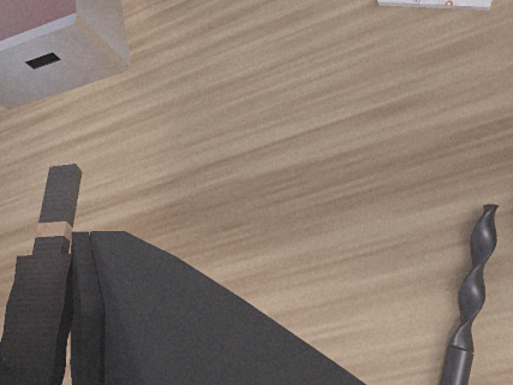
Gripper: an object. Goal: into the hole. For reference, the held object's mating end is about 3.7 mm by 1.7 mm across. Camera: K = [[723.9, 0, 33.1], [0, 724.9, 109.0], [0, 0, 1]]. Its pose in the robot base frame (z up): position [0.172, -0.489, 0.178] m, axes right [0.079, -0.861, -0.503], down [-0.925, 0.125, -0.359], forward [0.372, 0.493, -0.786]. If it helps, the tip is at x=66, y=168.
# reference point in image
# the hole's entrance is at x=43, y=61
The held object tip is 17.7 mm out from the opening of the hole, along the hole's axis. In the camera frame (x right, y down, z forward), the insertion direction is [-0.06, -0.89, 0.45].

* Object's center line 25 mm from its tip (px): x=27, y=377
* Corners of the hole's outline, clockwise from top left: x=25, y=62, x=52, y=52, x=60, y=59, x=34, y=68
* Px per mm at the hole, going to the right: 7.3
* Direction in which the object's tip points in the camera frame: [0.18, -0.80, 0.57]
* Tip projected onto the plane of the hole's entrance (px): x=54, y=44
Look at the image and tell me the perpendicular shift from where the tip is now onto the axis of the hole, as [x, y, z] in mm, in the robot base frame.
[-0.6, 3.4, -2.9]
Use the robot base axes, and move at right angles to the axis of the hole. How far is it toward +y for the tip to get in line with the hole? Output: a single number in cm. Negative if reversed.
0.3
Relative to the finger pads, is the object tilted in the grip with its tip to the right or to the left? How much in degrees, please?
Right, 11°
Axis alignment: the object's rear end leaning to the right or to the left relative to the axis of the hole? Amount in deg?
Left, 14°
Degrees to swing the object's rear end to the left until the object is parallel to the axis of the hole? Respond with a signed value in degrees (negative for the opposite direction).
-14
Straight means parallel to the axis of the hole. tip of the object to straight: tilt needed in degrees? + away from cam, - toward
-9°
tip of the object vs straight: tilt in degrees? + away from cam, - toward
+9°
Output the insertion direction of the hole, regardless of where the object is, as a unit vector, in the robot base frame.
[0.99, 0.17, 0.00]
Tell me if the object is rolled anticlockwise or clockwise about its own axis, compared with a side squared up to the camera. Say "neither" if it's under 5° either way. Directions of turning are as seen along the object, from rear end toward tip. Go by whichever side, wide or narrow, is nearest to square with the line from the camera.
Anticlockwise
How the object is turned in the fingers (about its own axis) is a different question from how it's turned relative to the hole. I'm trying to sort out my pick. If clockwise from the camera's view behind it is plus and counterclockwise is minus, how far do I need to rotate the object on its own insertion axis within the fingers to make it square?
29°
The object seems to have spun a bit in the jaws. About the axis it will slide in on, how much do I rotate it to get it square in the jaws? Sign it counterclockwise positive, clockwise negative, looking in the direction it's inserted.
-29°
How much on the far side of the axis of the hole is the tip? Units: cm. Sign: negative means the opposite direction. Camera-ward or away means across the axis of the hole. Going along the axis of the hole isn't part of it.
-0.4
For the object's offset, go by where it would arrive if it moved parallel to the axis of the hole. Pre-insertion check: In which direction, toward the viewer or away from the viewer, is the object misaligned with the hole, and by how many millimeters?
Toward the viewer, 4 mm
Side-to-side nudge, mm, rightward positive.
-2 mm
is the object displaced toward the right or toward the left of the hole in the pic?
toward the right
